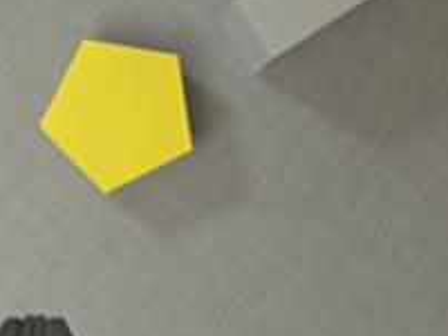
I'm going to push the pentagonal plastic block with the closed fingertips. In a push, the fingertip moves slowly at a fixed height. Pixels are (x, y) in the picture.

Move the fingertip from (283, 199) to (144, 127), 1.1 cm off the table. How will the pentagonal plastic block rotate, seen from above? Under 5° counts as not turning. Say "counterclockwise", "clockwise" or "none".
none
